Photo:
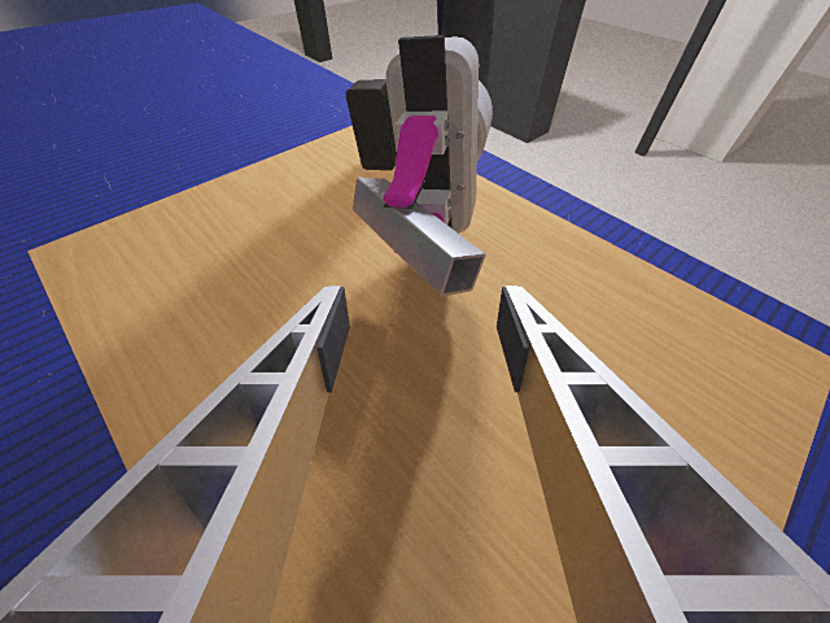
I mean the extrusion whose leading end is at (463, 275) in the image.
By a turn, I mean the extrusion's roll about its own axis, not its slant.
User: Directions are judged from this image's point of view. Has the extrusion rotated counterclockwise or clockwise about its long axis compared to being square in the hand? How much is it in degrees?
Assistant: 22.8 degrees clockwise
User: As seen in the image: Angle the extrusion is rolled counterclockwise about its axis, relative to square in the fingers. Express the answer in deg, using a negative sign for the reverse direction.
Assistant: -22.8
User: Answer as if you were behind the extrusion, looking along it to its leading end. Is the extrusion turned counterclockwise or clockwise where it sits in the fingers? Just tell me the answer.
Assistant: Counterclockwise
